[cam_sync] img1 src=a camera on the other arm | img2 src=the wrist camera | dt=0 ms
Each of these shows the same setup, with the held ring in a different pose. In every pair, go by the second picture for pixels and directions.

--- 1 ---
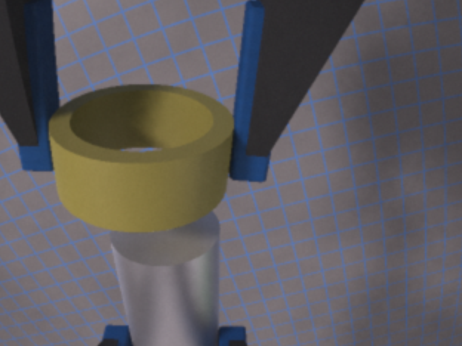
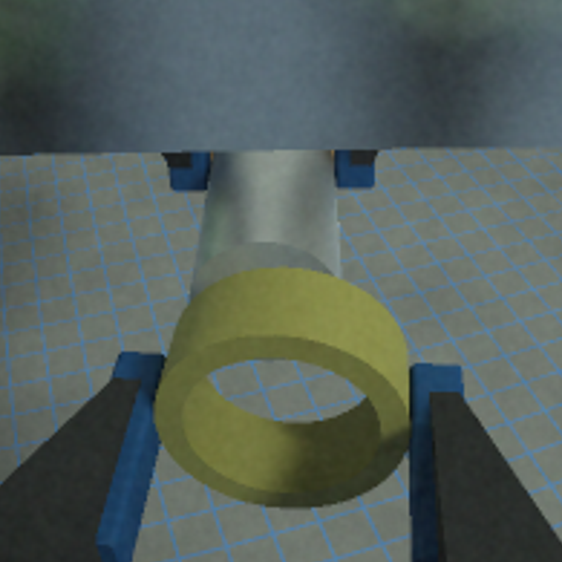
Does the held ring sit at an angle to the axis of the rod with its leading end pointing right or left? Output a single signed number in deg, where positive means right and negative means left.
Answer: 4.5

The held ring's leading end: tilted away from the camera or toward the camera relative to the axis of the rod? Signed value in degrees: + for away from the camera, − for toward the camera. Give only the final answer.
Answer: 0.0

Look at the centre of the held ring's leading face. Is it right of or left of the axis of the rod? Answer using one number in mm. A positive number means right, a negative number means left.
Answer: 3

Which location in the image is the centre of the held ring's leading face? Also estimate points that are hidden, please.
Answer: (289, 360)

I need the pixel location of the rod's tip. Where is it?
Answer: (265, 305)

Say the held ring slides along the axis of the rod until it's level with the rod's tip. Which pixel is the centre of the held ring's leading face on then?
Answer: (290, 305)

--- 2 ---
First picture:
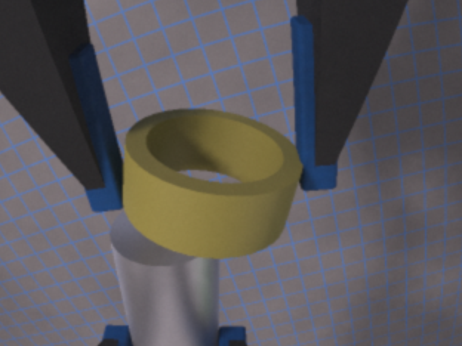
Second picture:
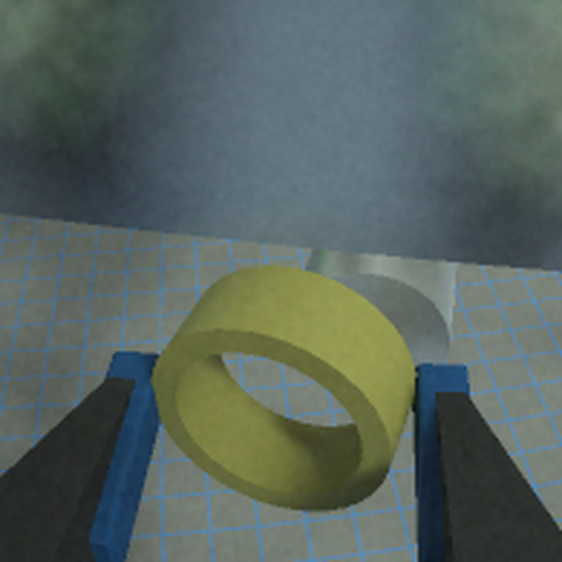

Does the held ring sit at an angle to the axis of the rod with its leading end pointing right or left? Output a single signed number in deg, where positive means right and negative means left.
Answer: 8.1

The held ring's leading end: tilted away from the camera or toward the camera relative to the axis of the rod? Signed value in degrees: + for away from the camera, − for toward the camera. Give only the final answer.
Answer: -1.9

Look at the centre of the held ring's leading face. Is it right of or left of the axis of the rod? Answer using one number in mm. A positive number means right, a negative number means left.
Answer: -8

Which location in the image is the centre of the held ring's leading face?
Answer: (301, 361)

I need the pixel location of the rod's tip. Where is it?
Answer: (368, 338)

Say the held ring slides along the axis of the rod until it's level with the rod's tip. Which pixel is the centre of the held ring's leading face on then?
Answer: (309, 333)

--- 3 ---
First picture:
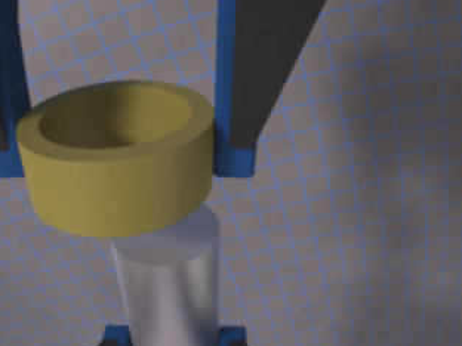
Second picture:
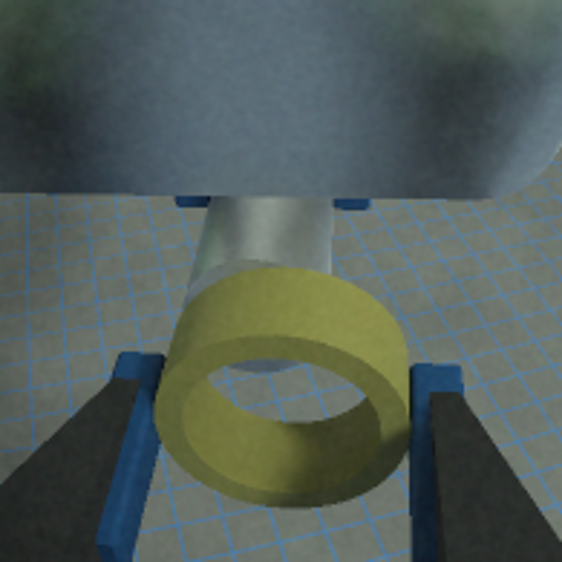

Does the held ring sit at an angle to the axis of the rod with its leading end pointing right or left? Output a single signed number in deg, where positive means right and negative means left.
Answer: 1.5

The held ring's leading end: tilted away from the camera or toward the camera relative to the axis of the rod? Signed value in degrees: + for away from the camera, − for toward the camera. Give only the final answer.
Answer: -0.8

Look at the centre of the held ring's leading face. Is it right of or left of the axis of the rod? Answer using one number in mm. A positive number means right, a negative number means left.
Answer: 5

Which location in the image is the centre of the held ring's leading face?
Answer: (289, 360)

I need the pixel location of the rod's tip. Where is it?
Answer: (255, 319)

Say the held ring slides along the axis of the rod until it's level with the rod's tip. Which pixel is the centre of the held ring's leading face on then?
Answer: (295, 293)

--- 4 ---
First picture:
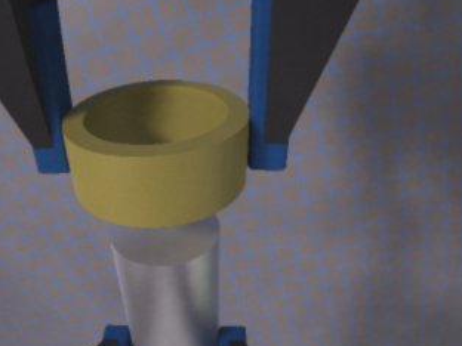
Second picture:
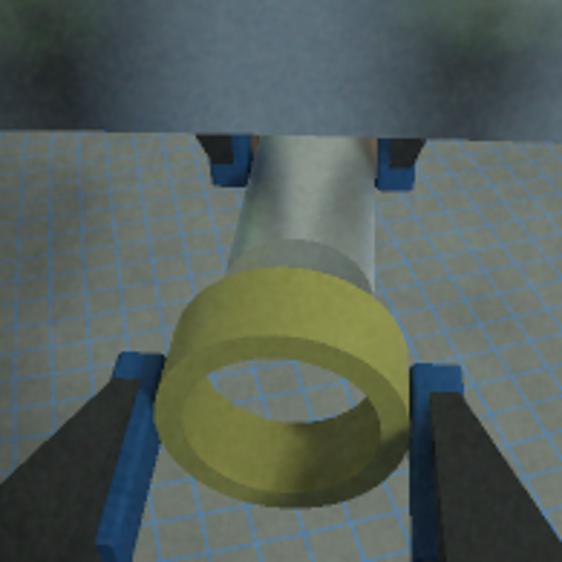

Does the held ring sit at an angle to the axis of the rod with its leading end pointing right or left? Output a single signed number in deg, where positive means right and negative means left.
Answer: 0.0

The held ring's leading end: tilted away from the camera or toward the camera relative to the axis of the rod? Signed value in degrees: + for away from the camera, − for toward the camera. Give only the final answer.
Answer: 0.0

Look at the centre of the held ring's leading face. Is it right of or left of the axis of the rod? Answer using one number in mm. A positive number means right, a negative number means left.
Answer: 0

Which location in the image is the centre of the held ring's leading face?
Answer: (289, 360)

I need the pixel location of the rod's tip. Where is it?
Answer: (296, 301)

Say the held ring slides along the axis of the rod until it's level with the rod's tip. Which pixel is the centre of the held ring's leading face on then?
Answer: (296, 301)

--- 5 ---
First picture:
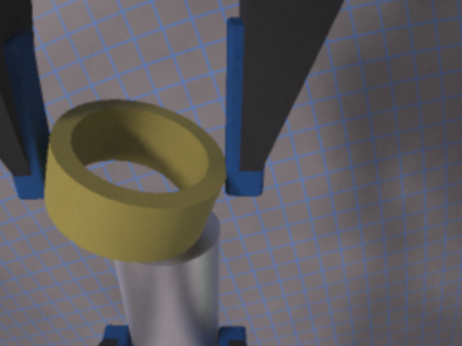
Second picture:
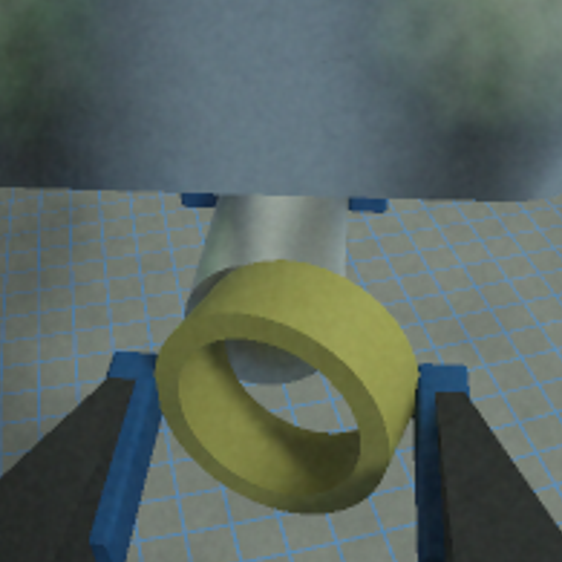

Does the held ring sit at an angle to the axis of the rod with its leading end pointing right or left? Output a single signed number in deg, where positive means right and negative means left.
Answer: 18.9

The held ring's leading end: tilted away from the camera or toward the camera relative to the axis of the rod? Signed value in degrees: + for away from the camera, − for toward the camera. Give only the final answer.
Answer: 1.9

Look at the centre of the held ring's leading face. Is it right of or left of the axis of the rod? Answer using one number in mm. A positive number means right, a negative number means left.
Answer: 7

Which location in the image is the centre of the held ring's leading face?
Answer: (306, 362)

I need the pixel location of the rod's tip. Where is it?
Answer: (261, 328)

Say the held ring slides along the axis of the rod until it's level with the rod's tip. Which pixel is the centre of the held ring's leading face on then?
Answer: (310, 327)
